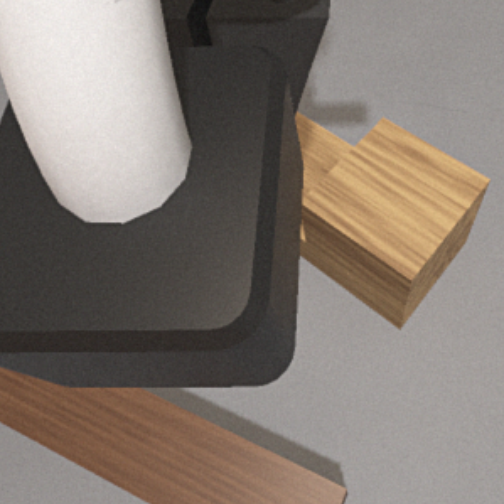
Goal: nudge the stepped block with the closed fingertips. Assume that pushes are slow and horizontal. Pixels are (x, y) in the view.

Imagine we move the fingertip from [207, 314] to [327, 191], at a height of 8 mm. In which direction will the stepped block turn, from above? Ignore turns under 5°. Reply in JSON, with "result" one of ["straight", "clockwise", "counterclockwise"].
{"result": "clockwise"}
